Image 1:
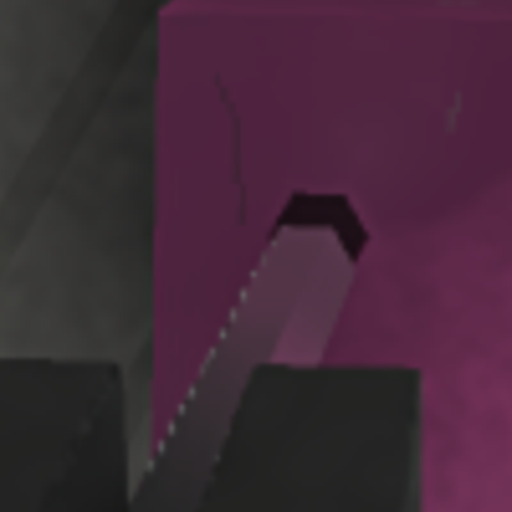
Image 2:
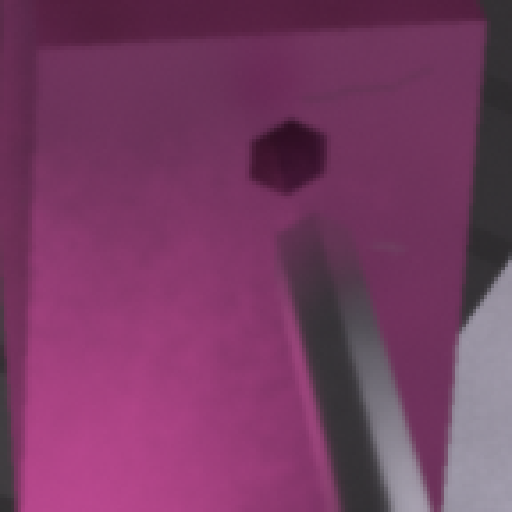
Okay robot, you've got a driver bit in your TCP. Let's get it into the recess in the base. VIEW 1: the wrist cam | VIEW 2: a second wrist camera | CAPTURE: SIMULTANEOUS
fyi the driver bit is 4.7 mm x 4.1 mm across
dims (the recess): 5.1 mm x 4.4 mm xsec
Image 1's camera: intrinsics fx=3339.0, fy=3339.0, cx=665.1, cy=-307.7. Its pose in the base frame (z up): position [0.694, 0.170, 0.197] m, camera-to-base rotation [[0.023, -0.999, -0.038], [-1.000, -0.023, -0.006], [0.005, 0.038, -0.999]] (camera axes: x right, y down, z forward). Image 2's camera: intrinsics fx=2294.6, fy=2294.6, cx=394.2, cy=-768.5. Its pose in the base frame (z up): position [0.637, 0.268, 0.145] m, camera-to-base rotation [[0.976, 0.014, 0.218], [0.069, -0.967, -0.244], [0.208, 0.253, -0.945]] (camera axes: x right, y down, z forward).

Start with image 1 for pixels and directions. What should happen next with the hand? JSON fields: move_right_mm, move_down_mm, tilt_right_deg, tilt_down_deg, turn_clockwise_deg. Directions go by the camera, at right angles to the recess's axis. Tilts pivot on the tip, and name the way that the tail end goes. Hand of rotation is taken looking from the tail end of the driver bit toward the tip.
{"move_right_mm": -0.2, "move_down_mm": 0.0, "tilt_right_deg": 0, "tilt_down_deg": 0, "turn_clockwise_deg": 0}
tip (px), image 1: (306, 268)
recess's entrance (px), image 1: (318, 238)
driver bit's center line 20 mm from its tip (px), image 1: (257, 373)
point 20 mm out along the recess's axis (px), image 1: (272, 331)
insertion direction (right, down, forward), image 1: [0.00, -0.04, 1.00]
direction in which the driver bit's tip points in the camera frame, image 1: [-0.01, -0.04, 1.00]
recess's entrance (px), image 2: (288, 157)
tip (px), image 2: (311, 246)
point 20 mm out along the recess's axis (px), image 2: (356, 419)
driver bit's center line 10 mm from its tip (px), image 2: (345, 381)
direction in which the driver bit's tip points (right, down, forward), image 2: [-0.20, -0.26, 0.94]
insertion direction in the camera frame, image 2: [-0.21, -0.25, 0.94]
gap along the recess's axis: 7.3 mm
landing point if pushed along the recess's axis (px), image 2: (288, 160)
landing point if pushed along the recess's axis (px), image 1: (321, 237)
